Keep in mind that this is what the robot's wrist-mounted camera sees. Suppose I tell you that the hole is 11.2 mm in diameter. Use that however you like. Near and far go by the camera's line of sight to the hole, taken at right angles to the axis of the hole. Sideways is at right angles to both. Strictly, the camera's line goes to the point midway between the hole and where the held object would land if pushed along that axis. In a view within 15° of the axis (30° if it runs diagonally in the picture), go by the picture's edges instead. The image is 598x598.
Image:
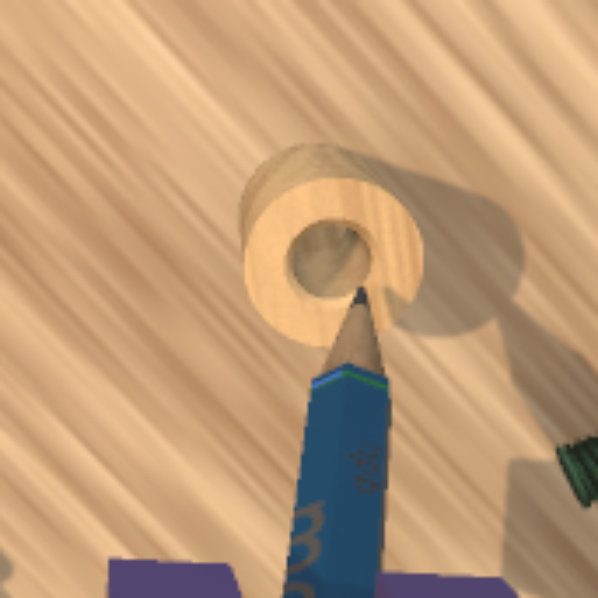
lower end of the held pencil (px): (361, 289)
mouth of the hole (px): (332, 264)
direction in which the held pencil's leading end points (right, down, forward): [0.28, -0.63, 0.72]
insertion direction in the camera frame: [0.17, -0.30, 0.94]
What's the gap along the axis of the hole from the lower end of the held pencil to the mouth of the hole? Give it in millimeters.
Can't tell exactly from nearly end-on: about 0 to 16 mm. A side view would settle it.
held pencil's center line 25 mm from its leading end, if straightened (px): (387, 343)
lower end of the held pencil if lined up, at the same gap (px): (337, 275)
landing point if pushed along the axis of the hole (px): (356, 277)
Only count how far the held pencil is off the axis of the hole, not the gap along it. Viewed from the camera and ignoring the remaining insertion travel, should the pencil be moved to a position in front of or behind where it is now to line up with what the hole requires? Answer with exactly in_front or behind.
in_front
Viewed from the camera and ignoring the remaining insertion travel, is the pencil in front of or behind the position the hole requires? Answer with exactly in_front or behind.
behind
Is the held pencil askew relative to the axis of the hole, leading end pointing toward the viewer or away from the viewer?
toward
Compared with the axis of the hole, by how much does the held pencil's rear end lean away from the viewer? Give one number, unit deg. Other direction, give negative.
17
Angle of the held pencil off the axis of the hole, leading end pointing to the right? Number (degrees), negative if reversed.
17
